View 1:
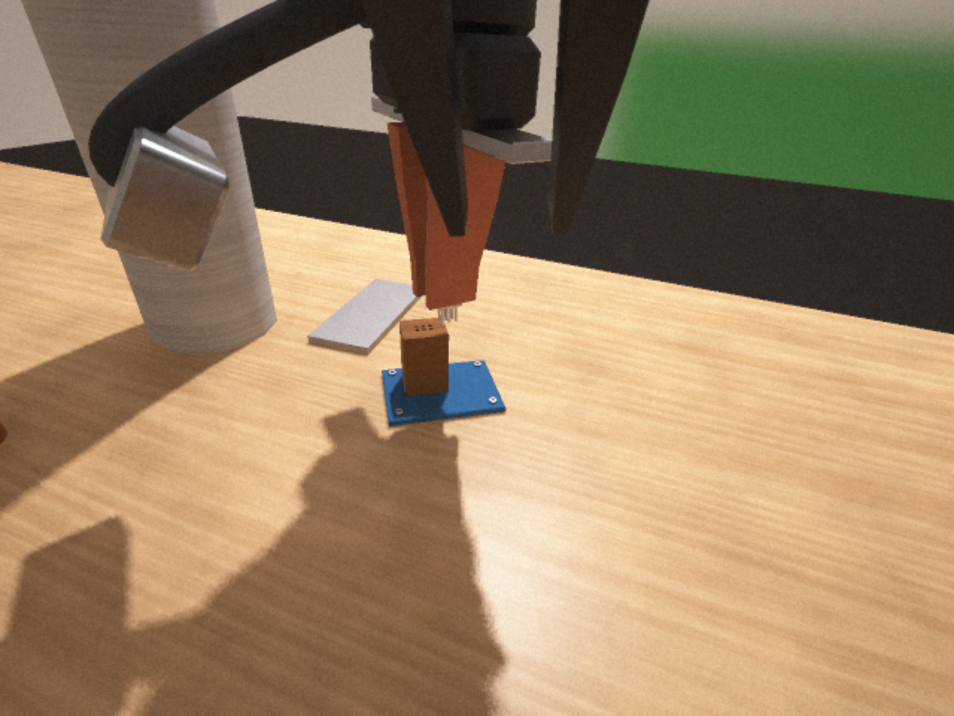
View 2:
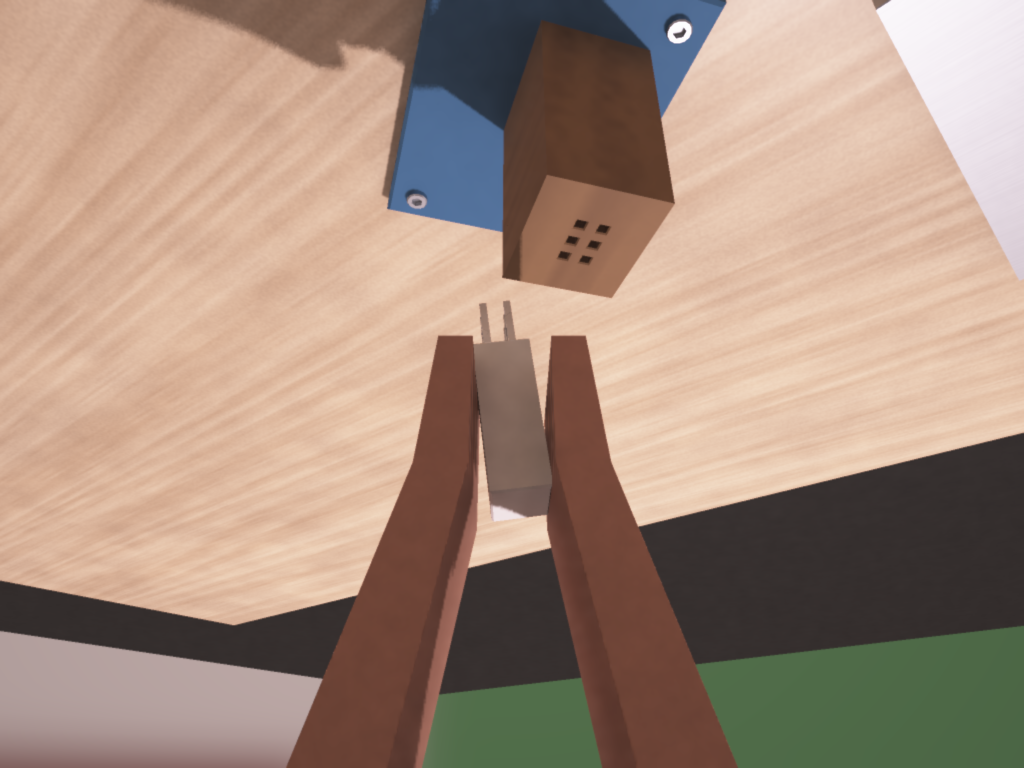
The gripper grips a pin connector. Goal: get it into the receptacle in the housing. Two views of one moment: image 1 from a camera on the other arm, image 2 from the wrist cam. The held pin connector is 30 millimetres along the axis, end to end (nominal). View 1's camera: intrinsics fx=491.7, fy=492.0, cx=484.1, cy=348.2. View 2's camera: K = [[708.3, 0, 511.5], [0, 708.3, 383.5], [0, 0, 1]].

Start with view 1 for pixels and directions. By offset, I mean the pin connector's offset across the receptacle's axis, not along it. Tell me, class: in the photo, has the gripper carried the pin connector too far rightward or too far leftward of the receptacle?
It has carried it too far rightward.
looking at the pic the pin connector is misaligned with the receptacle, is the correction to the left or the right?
to the left
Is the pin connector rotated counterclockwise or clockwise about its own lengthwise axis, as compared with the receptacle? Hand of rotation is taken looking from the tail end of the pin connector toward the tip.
counterclockwise
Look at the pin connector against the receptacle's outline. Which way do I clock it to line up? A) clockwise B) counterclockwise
A
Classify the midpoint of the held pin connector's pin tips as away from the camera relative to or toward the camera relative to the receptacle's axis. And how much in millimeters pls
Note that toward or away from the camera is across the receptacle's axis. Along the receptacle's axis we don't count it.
toward, 9.0 mm
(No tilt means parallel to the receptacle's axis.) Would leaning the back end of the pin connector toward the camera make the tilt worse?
No
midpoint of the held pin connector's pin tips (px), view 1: [447, 321]
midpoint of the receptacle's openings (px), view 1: [423, 327]
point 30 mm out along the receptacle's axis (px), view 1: [422, 272]
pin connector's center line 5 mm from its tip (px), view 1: [447, 311]
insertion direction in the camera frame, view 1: [-0.05, 0.85, 0.53]
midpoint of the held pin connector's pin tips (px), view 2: [495, 317]
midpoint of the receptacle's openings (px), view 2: [582, 243]
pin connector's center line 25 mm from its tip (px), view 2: [516, 470]
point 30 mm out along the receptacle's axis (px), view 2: [594, 421]
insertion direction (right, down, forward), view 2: [0.00, -0.86, 0.51]
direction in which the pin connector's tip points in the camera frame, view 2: [-0.13, -0.87, 0.48]
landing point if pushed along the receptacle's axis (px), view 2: [495, 272]
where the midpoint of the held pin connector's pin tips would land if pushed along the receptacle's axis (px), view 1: [447, 336]
